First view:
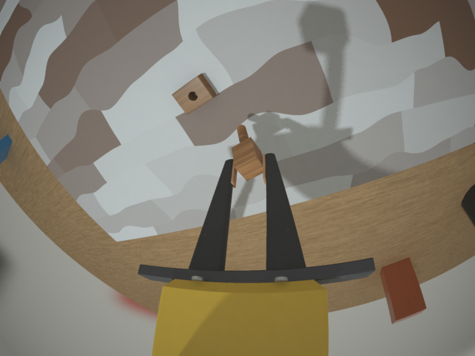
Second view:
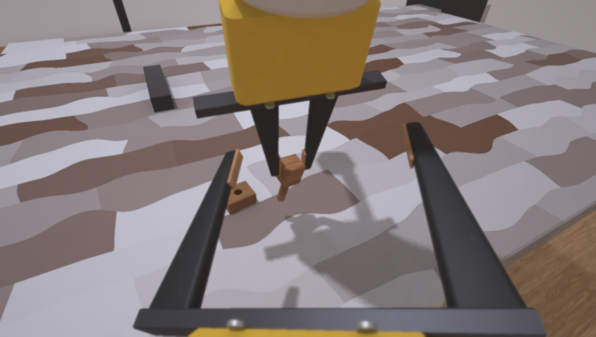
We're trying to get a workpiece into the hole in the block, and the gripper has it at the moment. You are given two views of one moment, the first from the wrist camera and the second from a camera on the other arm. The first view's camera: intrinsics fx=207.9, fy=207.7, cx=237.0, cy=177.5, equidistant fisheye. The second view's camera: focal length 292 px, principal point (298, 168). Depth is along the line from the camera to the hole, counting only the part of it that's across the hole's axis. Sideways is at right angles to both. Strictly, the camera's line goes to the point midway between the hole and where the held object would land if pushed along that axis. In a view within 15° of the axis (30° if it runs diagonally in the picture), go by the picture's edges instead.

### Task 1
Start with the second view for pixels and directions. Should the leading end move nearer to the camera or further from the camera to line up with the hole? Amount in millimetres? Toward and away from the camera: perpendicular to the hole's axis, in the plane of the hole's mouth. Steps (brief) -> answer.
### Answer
The second view: leading end at (280, 198), hole at (238, 192)
The first view: leading end at (241, 128), hole at (192, 96)
Let g be the gap along the axis, d the offset away from the second view's camera, and s the offset to the right in the second view
s ≈ 36.2 mm
In the second view it looks -11.3 mm out along the axis: 0.73 g + 0.68 d - 0.06 s = -11.3
In the first view it looks -9.6 mm out along the axis: 0.39 g - 0.51 d - 0.77 s = -9.6
Solving: g = 12.2 mm, d = -26.5 mm
Answer: further, 26.5 mm

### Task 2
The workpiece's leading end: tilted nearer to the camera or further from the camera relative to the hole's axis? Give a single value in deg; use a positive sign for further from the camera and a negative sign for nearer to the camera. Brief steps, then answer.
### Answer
Leading end at (280, 198)
30 mm back along its center line: (288, 175)
If it were straight, that would be at (280, 171)
The difference has a component of 4.2 px nearer to the camera
At about 0.85 px/mm, that's 4.2 / 0.85 = 4.9 mm
Its rear end leans asin(4.9 / 30) = 9° that way, so its leading end points further from the camera
Answer: 9

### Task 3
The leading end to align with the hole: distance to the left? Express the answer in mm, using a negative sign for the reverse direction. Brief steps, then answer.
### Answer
Leading end at (280, 198), hole at (238, 192)
Gap along the axis ≈ 12.2 mm
Pushed straight in, it lands at (280, 208)
Its miss has a component of 40.9 px to the right
Scale that way ≈ 1.13 px/mm
Offset = 40.9 / 1.13 = 36.2 mm
Answer: 36.2

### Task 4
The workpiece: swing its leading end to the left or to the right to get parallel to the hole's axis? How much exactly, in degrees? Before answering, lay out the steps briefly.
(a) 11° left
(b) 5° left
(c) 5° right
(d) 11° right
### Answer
Leading end at (280, 198)
30 mm back along its center line: (288, 175)
If it were straight, that would be at (280, 171)
The difference has a component of 7.5 px to the right
At about 1.29 px/mm, that's 7.5 / 1.29 = 5.8 mm
Its rear end leans asin(5.8 / 30) = 11° that way, so its leading end points to the left
Answer: d
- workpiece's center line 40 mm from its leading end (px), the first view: (250, 163)
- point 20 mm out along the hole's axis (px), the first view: (184, 103)
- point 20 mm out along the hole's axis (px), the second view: (235, 175)
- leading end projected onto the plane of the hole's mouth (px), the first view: (242, 122)
